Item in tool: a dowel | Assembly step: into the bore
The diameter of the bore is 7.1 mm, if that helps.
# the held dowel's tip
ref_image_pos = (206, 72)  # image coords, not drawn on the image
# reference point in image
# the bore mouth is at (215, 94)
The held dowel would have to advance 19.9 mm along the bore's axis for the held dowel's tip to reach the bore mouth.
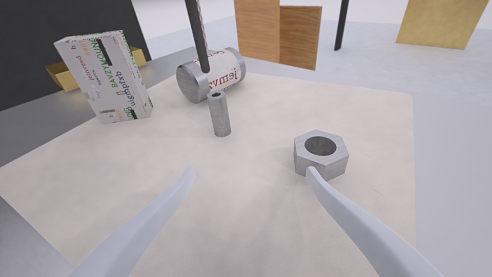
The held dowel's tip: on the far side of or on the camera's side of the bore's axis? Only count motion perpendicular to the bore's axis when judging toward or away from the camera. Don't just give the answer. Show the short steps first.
Bottom at (206, 72), bore at (215, 94)
Gap along the axis ≈ 19.9 mm
Pushed straight in, it lands at (211, 97)
Its miss has a component of 2.6 px towards the camera
Scale that way ≈ 0.57 px/mm
Offset = 2.6 / 0.57 = 4.6 mm
Final answer: camera's side
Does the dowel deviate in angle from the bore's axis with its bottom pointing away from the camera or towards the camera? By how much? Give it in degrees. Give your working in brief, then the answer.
If it were straight, the dowel would be seen about 70° from end-on
It's seen about 62° from end-on
Its upper end leans 70 - 62 = 8° towards the camera, so its bottom points away from the camera
Final answer: away, 8°
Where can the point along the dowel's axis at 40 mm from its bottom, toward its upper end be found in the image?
(192, 10)
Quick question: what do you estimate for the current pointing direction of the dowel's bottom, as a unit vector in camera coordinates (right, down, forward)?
[0.07, 0.69, 0.72]
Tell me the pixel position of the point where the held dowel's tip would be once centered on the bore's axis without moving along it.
(211, 69)
